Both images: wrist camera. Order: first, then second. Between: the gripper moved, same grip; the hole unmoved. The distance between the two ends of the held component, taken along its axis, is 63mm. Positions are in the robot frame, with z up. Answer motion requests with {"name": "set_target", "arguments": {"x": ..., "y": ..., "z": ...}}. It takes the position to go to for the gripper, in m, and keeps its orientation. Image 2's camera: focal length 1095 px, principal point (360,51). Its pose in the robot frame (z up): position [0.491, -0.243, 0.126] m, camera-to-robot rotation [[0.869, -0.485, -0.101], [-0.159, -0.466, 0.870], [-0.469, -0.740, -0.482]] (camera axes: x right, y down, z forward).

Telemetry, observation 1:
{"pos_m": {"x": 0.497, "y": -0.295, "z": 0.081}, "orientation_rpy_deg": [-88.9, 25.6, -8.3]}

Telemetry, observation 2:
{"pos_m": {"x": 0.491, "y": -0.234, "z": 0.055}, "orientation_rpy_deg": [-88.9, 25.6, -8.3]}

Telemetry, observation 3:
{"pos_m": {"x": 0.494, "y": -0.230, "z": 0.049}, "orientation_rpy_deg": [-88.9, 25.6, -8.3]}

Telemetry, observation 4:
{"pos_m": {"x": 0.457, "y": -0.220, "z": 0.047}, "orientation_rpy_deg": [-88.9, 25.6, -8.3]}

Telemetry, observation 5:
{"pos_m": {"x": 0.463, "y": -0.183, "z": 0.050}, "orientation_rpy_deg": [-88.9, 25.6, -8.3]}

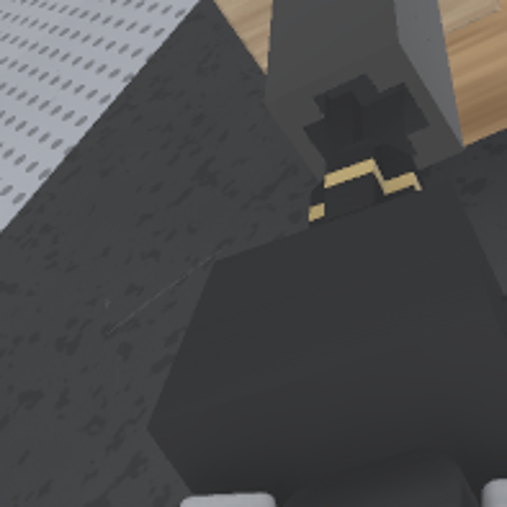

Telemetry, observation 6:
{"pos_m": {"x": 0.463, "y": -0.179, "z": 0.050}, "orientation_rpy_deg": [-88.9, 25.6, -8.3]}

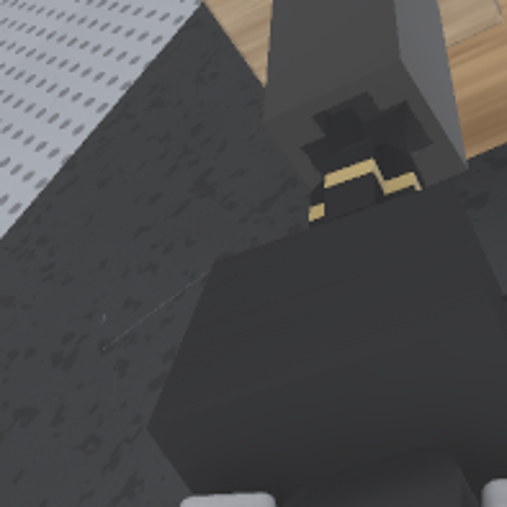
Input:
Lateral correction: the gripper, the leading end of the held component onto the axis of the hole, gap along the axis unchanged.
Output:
{"name": "set_target", "arguments": {"x": 0.463, "y": -0.179, "z": 0.050}}
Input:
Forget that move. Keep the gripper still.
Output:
{"name": "set_target", "arguments": {"x": 0.463, "y": -0.179, "z": 0.050}}
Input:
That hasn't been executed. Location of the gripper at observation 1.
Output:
{"x": 0.497, "y": -0.295, "z": 0.081}
